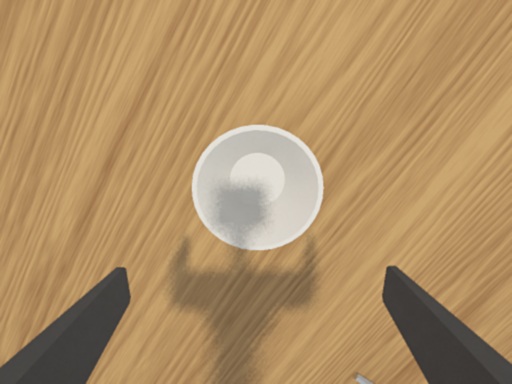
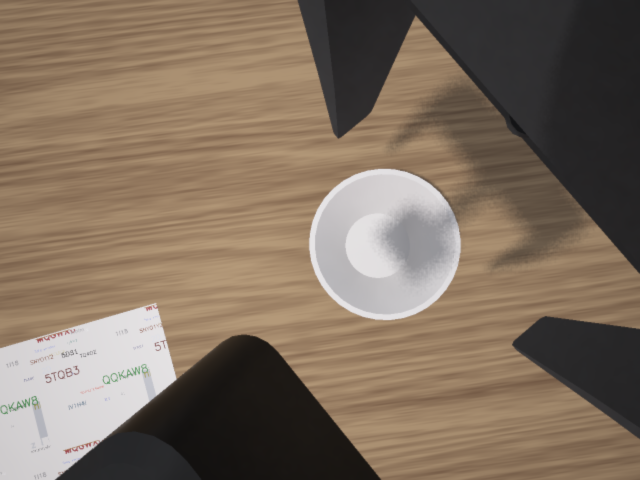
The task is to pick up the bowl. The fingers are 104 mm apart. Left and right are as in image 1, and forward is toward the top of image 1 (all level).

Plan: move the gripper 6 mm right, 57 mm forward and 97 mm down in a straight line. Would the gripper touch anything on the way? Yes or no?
No
